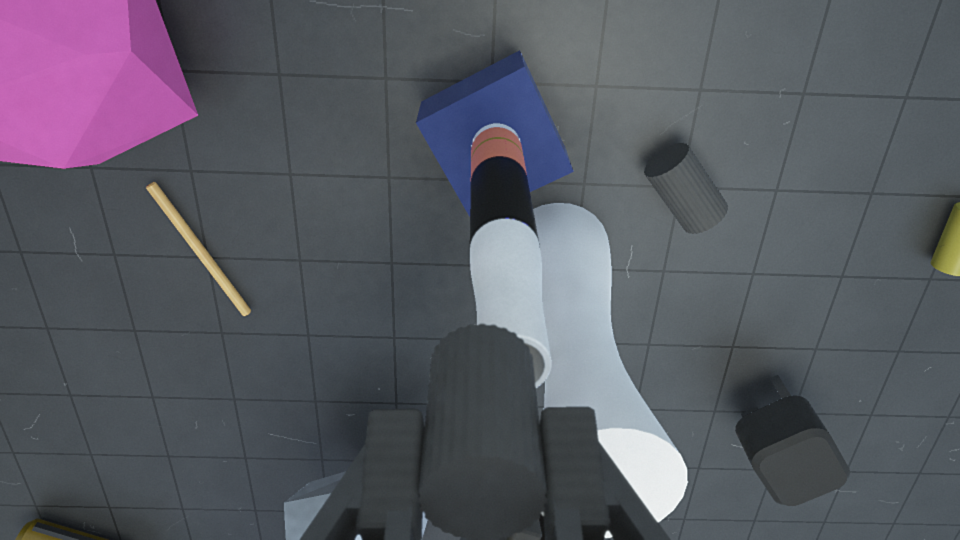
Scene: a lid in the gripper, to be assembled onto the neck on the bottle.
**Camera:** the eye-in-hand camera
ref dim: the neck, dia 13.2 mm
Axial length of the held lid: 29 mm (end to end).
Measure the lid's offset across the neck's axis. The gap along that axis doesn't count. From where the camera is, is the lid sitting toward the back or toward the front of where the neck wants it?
front
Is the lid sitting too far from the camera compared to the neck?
No
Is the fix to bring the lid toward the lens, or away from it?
Away from the lens, 1 mm.
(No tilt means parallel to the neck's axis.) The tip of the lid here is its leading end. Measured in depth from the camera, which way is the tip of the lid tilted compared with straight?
Toward the camera
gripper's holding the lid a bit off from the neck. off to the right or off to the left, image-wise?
to the left
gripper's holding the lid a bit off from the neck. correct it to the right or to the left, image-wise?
to the right
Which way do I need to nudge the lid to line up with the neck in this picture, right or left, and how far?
Right, 6 mm
